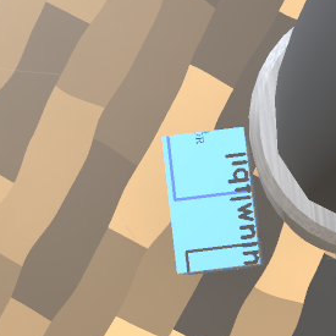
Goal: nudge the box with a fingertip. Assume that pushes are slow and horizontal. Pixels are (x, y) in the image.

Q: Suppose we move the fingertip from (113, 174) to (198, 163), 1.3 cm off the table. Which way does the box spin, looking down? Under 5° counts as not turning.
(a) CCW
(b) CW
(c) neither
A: b
